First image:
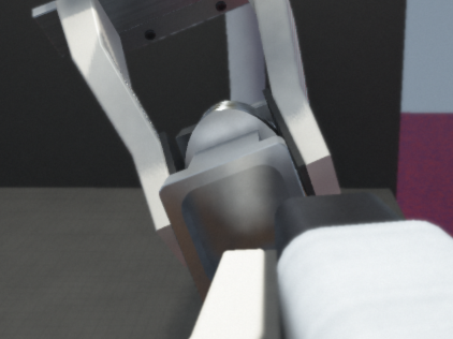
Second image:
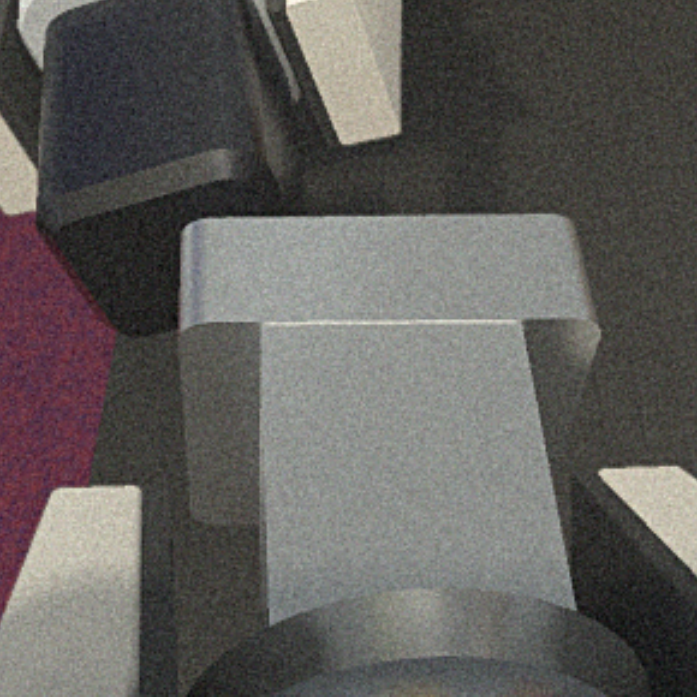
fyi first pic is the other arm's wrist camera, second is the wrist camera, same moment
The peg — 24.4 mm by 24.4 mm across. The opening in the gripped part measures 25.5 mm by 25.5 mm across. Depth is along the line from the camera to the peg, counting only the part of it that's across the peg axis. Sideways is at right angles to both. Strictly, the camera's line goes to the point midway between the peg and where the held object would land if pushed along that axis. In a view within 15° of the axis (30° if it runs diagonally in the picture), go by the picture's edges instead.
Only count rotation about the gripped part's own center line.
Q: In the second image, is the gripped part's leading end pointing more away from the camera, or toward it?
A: away
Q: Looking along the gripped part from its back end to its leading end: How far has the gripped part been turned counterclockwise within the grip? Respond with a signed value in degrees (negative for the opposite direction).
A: 2
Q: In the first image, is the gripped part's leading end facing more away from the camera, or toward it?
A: toward
